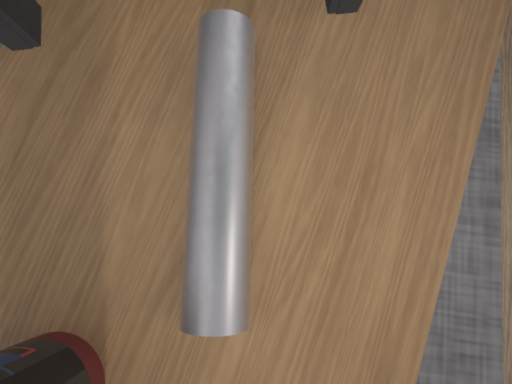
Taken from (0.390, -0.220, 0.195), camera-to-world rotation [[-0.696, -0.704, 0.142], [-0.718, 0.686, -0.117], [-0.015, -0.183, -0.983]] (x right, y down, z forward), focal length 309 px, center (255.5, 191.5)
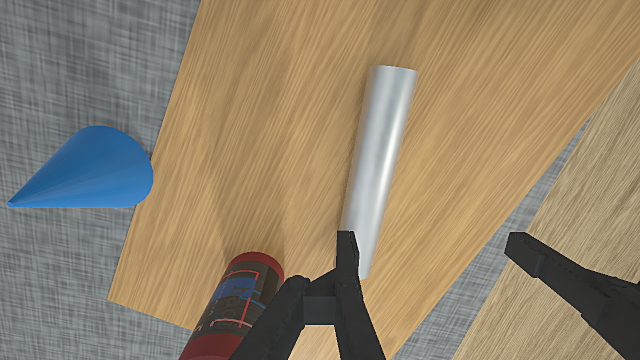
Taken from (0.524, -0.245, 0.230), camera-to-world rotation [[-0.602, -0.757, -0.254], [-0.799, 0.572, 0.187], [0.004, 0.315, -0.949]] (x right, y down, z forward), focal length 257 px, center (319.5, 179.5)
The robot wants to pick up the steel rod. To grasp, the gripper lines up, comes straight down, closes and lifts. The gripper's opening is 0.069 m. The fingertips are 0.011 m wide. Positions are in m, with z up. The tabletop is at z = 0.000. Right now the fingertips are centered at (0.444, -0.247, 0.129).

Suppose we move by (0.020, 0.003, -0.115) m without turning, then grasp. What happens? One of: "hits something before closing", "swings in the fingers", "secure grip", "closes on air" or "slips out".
swings in the fingers
